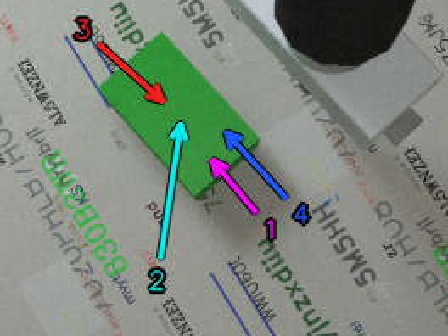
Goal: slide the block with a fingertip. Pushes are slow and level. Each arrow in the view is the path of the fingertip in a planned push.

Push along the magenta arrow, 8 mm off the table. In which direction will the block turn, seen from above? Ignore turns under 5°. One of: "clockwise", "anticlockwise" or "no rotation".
no rotation
